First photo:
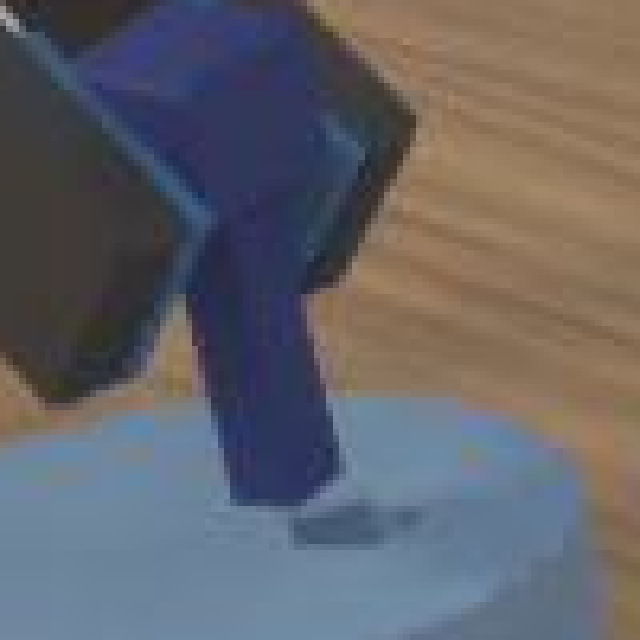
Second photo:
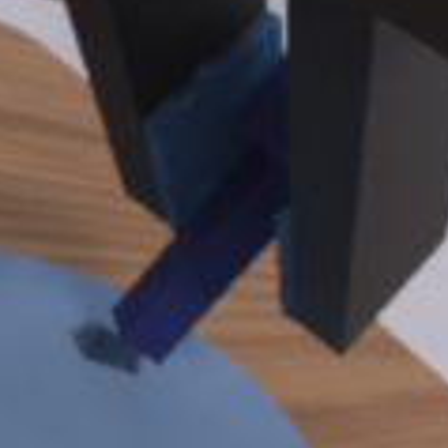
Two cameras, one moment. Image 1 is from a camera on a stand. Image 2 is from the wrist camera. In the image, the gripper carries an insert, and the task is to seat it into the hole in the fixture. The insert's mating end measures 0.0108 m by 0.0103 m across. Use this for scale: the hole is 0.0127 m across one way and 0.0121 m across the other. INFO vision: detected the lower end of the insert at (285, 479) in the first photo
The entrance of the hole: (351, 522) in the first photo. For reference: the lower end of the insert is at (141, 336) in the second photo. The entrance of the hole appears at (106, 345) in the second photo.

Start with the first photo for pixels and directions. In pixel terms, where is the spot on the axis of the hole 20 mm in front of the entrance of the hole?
(324, 325)

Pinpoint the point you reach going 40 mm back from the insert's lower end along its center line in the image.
(194, 109)

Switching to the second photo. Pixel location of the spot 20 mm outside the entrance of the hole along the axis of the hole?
(167, 231)

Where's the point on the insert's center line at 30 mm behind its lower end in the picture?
(281, 179)

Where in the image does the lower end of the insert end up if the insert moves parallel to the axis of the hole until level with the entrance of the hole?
(123, 369)

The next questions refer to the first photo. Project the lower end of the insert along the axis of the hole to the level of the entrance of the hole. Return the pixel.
(294, 537)

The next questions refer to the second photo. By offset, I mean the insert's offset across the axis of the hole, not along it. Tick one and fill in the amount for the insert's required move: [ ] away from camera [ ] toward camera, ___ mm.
Away from camera, 5 mm

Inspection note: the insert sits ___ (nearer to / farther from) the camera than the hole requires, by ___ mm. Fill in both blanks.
Nearer to, 5 mm

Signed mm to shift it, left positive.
4 mm

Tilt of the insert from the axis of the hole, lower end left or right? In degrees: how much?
left, 11°

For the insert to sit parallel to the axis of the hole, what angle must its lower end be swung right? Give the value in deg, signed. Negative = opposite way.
11

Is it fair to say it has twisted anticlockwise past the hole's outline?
No

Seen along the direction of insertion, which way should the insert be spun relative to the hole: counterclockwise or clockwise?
It should be spun counterclockwise.
